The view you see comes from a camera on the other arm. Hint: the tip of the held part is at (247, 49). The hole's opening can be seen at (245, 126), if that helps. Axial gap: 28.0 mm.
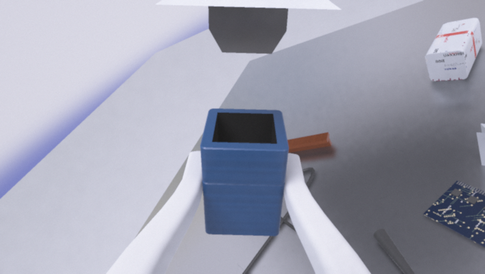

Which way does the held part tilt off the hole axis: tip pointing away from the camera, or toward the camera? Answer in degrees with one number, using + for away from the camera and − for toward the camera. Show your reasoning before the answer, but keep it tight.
Tip at (247, 49)
10 mm back along its center line: (248, 15)
If it were straight, that would be at (247, 15)
The difference has a component of 0.9 px away from the camera
At about 0.68 px/mm, that's 0.9 / 0.68 = 1.3 mm
Its tail end leans asin(1.3 / 10) = 7° that way, so its tip points toward the camera
=> -7
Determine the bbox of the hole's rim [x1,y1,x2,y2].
[211, 112, 277, 143]
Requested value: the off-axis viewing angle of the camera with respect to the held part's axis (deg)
81°
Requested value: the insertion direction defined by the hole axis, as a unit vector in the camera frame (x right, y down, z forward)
[-0.02, 0.85, 0.53]
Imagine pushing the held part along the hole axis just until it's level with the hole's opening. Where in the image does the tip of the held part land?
(244, 126)
